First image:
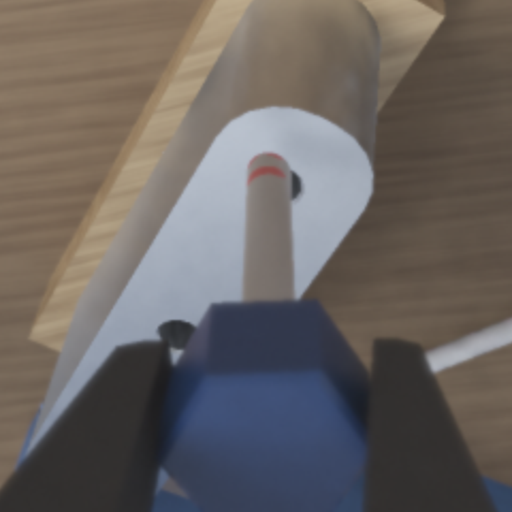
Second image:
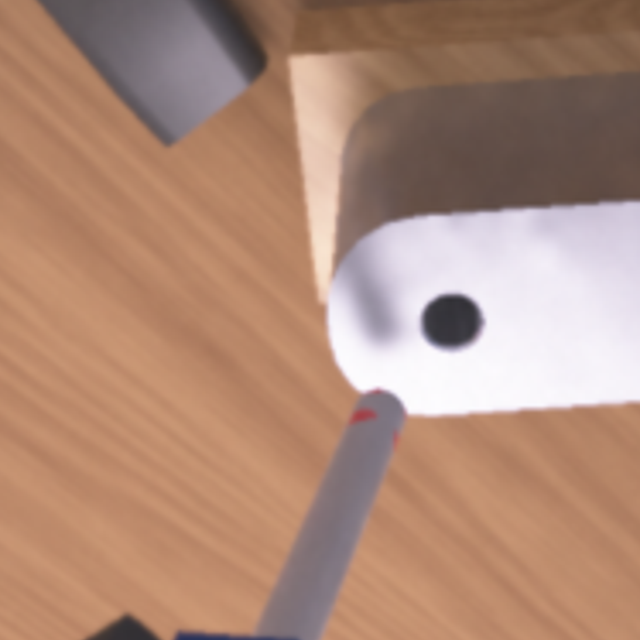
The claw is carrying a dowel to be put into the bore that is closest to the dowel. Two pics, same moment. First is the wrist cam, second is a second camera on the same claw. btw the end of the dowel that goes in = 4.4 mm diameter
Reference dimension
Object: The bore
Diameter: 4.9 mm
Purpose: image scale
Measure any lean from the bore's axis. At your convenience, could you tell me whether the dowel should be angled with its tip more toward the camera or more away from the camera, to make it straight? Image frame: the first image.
Toward

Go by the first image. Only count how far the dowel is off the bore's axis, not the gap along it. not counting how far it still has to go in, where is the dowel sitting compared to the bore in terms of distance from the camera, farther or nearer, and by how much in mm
nearer, 7.0 mm

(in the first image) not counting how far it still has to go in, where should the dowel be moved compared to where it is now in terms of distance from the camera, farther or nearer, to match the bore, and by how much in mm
farther, 7.0 mm

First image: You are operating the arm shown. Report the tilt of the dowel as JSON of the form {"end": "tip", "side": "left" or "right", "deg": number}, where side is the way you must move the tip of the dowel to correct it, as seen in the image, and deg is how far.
{"end": "tip", "side": "right", "deg": 4}
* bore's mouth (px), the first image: (278, 187)
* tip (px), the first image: (268, 172)
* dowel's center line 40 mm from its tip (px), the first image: (268, 401)
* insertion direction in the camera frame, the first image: [-0.01, -0.65, 0.76]
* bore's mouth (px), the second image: (452, 323)
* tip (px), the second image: (381, 411)
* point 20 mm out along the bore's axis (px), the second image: (459, 451)
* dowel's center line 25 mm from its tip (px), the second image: (302, 599)
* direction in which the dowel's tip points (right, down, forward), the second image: [0.19, -0.64, 0.74]
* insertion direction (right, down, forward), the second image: [-0.01, -0.65, 0.76]
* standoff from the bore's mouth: 7.5 mm
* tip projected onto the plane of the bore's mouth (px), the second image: (382, 365)
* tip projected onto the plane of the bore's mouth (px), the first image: (275, 131)

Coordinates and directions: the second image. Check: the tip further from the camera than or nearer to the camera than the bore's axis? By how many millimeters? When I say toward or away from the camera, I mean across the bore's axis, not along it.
further, 3.9 mm

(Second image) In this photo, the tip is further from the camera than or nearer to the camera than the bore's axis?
further

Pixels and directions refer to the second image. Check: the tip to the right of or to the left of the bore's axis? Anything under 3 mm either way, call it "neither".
left

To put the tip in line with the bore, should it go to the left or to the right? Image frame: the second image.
right
